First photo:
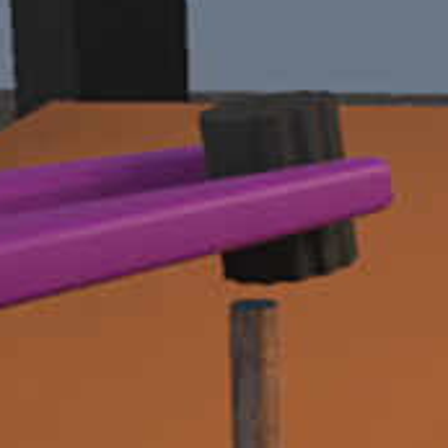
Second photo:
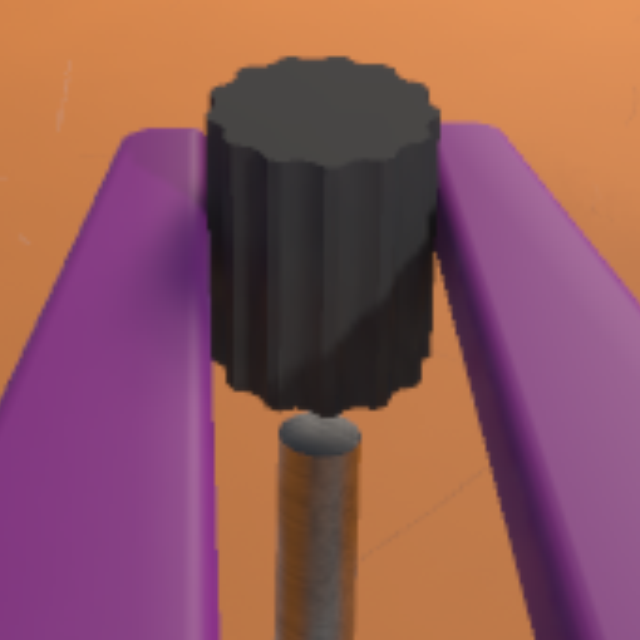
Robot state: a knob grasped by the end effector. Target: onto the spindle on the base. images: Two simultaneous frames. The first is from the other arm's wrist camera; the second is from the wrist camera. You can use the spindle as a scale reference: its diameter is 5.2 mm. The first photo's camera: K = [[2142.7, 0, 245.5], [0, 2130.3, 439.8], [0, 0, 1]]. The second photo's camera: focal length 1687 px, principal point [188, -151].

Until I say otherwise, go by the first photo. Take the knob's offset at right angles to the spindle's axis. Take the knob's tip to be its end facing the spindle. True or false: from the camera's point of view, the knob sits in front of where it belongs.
False

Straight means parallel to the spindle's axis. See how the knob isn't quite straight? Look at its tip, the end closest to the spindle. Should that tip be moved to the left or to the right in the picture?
Left

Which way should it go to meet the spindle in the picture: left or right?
Left

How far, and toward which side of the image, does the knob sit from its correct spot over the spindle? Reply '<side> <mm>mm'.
right 4.0mm

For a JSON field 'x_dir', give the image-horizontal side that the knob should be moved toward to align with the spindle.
left
